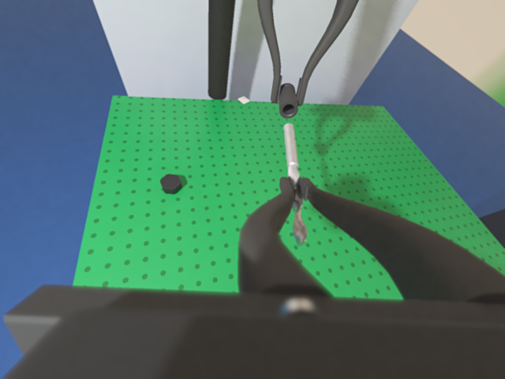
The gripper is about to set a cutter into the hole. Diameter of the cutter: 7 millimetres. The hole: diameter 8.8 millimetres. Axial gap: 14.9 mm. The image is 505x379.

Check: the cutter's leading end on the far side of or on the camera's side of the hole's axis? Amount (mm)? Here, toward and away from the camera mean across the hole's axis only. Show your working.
Leading end at (288, 126), hole at (288, 110)
Gap along the axis ≈ 14.9 mm
Pushed straight in, it lands at (287, 114)
Its miss has a component of 3.8 px away from the camera
Scale that way ≈ 1.15 px/mm
Offset = 3.8 / 1.15 = 3.3 mm
Final answer: far side, 3.3 mm
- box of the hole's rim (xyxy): [282, 105, 294, 115]
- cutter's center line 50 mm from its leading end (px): (294, 181)
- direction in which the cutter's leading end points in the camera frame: [0.04, -0.82, 0.57]
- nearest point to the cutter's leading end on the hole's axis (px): (290, 122)
